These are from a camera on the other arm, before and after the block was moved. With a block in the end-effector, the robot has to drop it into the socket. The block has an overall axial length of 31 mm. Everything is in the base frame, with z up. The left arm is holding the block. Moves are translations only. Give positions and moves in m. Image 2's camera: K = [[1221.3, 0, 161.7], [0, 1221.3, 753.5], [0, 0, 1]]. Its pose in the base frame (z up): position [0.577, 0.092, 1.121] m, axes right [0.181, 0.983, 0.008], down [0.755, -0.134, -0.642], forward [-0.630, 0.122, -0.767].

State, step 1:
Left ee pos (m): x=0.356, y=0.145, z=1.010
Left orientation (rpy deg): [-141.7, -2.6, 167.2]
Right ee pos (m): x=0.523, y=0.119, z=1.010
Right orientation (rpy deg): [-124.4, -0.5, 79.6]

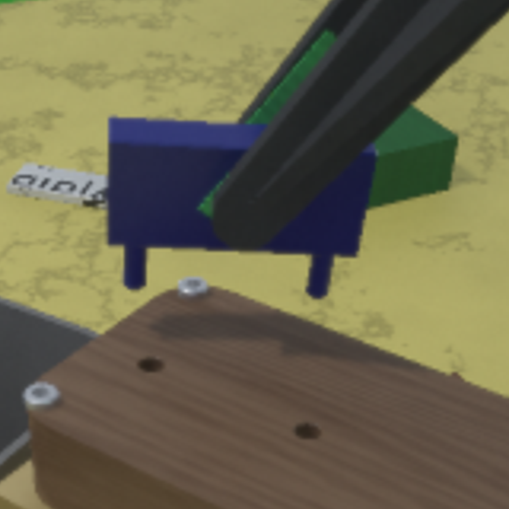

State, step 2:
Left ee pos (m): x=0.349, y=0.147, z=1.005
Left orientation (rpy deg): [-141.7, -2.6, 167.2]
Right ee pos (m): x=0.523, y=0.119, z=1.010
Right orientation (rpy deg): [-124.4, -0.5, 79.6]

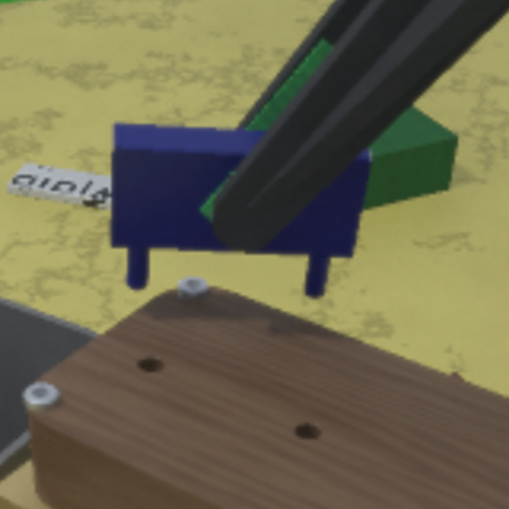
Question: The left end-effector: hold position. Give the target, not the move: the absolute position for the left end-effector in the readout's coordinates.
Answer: x=0.349, y=0.147, z=1.005
